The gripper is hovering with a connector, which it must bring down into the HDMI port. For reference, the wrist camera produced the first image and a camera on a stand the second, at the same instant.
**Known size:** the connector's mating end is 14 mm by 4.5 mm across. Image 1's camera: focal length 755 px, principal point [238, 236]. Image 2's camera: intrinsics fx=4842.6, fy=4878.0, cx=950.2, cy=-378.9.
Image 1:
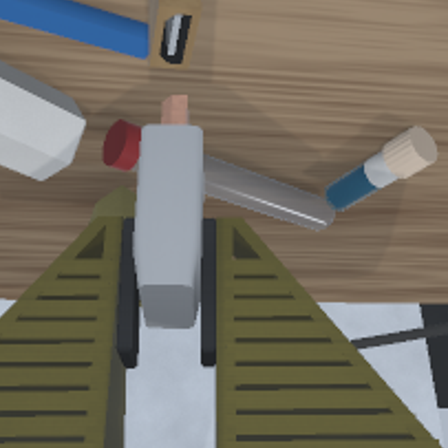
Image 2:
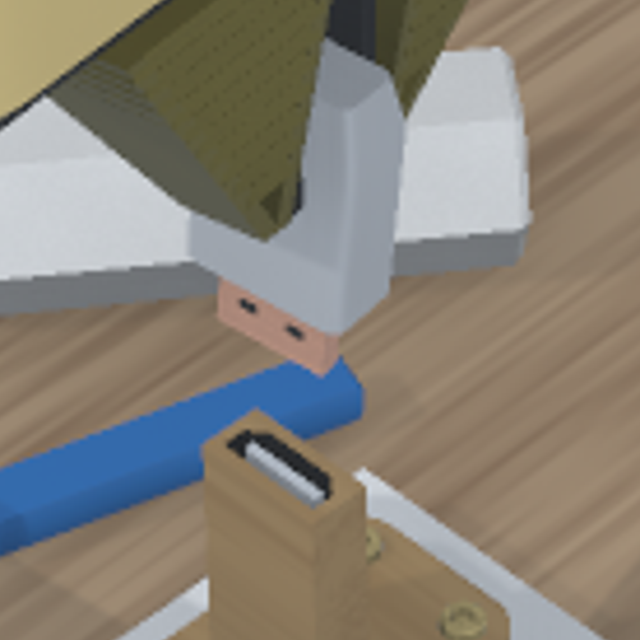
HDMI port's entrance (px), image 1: [174, 39]
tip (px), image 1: [176, 118]
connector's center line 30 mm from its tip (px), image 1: [169, 263]
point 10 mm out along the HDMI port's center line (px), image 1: [175, 81]
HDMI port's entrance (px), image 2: [284, 465]
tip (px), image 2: [281, 338]
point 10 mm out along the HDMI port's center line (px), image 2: [282, 397]
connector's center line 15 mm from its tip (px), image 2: [291, 231]
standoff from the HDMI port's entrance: 18.5 mm
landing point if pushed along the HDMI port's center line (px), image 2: [285, 465]
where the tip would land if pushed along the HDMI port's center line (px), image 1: [173, 39]
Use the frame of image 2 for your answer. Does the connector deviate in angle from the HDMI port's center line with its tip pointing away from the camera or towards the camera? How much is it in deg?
0°
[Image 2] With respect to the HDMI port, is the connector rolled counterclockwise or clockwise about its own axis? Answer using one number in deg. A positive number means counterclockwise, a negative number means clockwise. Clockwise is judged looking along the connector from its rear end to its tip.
10
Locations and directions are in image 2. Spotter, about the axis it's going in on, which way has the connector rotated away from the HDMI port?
Counterclockwise
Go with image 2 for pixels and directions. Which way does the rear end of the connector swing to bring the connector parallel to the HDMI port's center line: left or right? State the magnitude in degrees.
left, 5°
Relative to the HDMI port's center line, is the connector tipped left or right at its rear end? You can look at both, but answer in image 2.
right
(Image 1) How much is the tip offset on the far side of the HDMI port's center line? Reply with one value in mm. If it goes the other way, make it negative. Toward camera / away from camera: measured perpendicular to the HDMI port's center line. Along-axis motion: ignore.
-0.1
